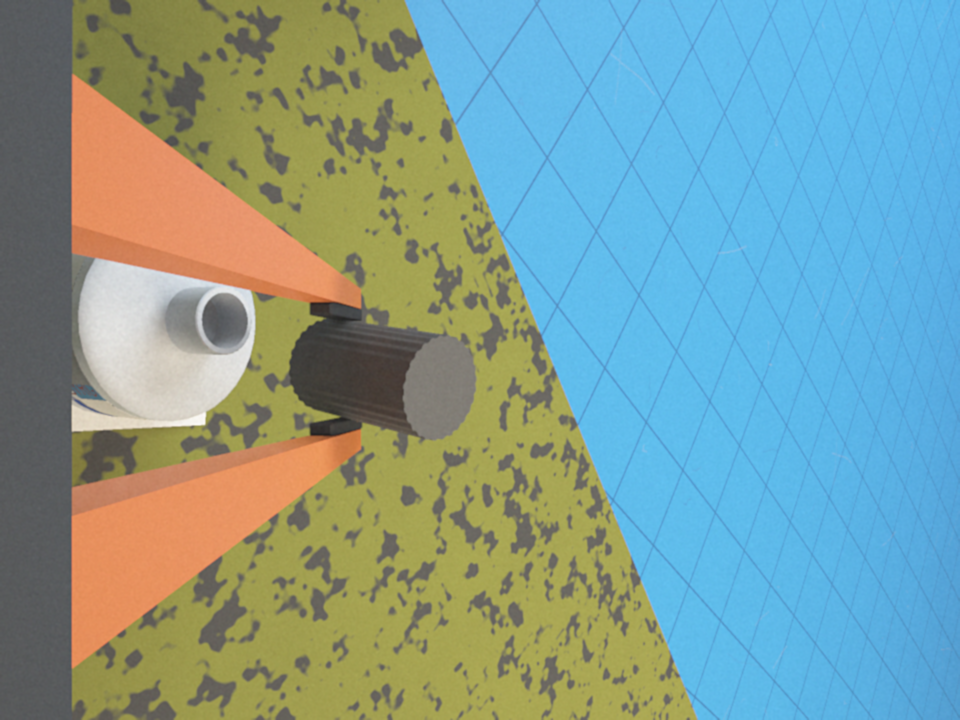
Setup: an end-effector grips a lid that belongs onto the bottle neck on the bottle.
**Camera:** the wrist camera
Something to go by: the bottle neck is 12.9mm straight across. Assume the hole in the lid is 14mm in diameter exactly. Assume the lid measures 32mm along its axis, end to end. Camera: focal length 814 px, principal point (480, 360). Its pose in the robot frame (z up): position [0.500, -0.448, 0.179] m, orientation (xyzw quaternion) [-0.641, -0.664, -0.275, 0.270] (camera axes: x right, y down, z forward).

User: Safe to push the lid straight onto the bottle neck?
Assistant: No. Tilt the lid's back end 6° up in the image and 6° away from the camera, pivoting on its leading end. Shift the lid 8.2 mm up in the image and 19.4 mm towards the camera. Then push it straight on.
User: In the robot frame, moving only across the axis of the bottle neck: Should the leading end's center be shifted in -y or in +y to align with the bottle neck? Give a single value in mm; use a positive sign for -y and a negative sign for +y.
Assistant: 19.3
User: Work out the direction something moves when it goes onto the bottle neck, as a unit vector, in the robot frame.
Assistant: [0.00, -0.19, -0.98]
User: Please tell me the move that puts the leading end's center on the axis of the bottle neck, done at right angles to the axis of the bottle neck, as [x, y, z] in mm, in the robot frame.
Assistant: [-7.7, -19.3, 3.6]
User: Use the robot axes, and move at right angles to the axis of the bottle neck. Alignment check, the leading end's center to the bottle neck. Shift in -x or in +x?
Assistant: -x
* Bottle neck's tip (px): (225, 320)
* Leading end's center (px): (327, 364)
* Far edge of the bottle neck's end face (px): (252, 321)
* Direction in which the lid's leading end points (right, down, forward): [-0.76, -0.13, 0.64]
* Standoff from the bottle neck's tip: 7.3 mm
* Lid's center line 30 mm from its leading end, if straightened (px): (446, 369)
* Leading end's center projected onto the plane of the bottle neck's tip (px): (301, 363)
